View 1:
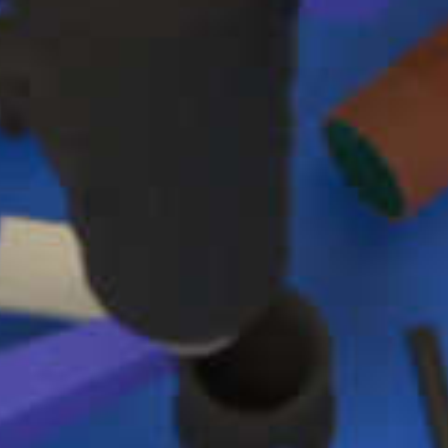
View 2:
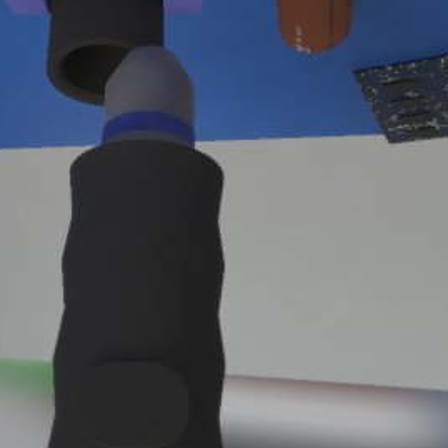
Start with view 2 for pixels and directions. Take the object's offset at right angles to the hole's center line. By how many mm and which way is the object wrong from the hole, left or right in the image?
8 mm right

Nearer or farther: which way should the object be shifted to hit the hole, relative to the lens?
Farther

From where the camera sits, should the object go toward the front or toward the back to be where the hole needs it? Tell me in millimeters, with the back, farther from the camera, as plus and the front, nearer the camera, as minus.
+5 mm
